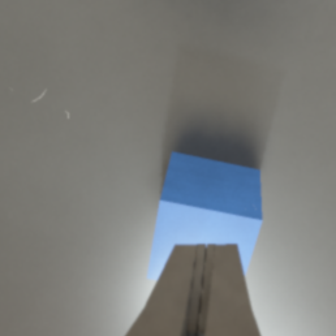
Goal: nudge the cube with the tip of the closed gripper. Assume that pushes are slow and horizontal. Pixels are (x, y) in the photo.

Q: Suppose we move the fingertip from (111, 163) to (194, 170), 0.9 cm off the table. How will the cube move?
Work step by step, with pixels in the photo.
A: In the photo, it goes mostly right.
The center of mass is at (205, 222). Projected to the push's height, it's at (207, 206).
The push's line passes above the center of mass.
Pushing right, above the center of mass, turns it clockwise.
Answer: It slides, and turns clockwise by about 35° (seen from above).
